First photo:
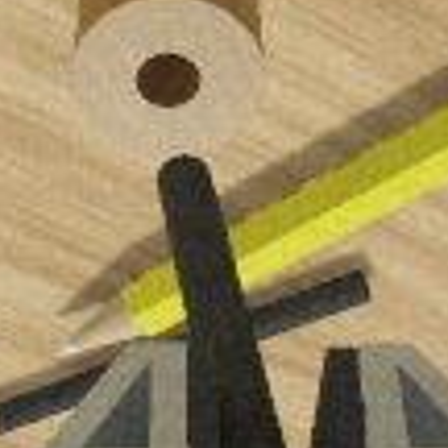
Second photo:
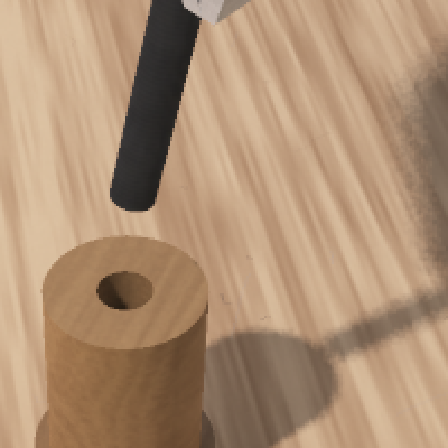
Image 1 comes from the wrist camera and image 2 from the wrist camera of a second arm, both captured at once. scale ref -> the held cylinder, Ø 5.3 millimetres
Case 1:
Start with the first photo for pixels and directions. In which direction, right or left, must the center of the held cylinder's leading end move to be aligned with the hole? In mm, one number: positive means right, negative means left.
-1.5
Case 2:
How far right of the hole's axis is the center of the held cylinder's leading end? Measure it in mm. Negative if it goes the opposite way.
+1.5
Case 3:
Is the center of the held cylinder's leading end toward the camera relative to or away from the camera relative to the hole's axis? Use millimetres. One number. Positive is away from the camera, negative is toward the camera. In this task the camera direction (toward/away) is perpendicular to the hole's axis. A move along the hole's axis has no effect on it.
+0.2
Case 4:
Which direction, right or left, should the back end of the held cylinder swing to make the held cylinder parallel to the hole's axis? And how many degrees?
7° left
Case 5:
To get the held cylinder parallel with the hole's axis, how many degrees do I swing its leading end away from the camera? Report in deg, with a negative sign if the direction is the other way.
-7
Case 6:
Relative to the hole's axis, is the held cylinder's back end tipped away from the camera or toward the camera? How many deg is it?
7° toward
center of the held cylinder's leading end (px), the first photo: (183, 178)
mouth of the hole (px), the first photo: (168, 80)
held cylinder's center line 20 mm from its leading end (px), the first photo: (214, 305)
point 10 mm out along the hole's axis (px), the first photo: (168, 140)
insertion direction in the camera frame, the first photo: [0.00, -0.75, 0.66]
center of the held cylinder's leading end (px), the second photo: (132, 196)
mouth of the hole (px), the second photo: (125, 290)
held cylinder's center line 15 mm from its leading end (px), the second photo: (158, 87)
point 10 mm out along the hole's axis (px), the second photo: (125, 226)
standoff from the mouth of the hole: 15.5 mm
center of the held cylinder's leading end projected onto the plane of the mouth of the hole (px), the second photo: (131, 297)
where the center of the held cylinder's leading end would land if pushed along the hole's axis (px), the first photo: (182, 82)
